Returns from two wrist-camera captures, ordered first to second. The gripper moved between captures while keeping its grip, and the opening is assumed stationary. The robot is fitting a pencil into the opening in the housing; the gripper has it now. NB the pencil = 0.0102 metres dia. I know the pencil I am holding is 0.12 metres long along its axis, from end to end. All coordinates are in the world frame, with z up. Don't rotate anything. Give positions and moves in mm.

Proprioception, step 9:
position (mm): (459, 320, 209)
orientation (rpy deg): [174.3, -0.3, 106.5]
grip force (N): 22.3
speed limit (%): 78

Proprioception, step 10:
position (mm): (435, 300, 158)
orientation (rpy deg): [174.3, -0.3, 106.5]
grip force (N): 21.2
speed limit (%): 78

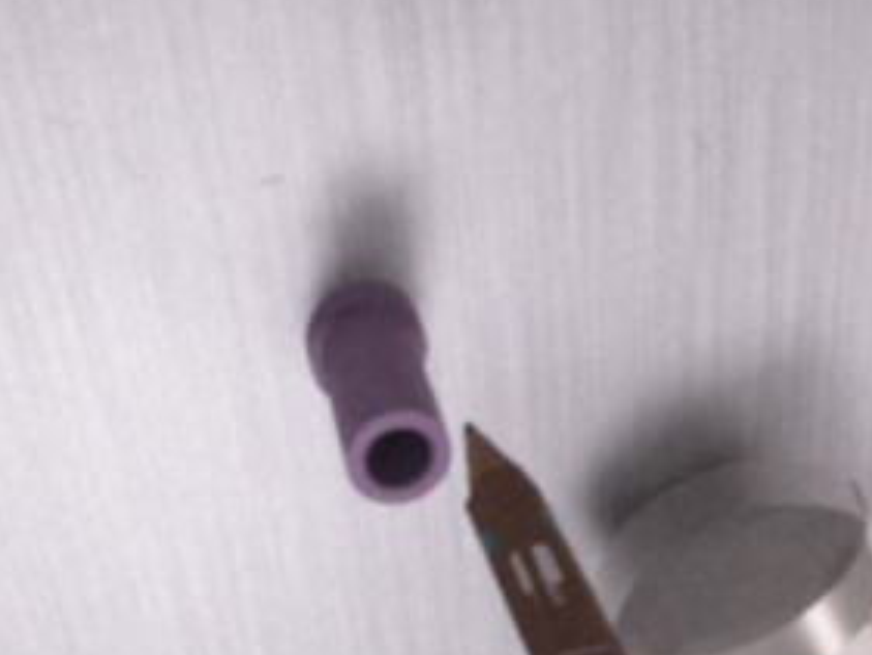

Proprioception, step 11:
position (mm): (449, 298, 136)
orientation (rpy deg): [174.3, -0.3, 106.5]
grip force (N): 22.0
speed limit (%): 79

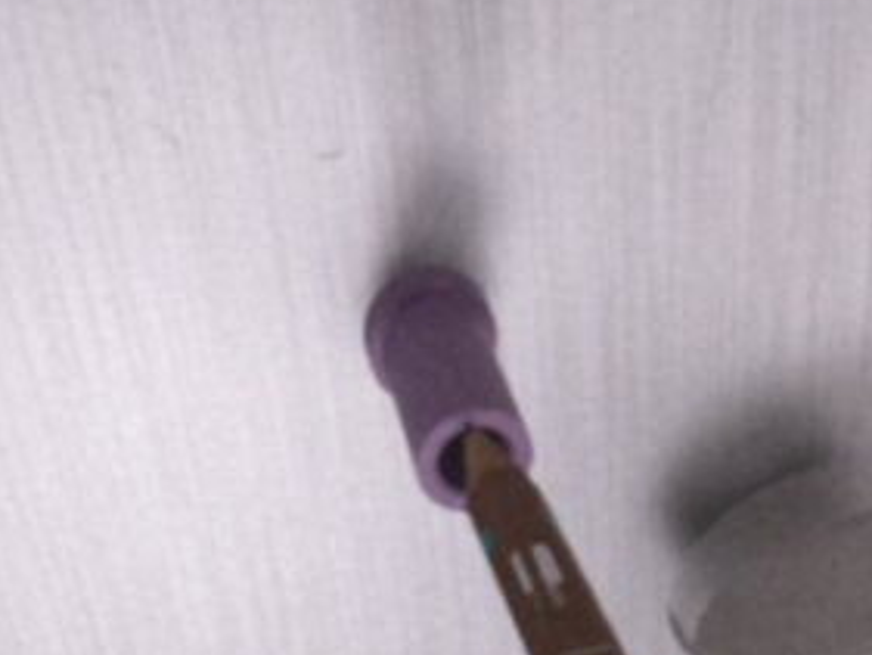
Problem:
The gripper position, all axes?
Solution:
(449, 298, 136)
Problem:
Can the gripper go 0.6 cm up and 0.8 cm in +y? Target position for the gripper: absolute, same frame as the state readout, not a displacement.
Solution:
(449, 306, 142)
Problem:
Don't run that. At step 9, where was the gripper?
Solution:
(459, 320, 209)
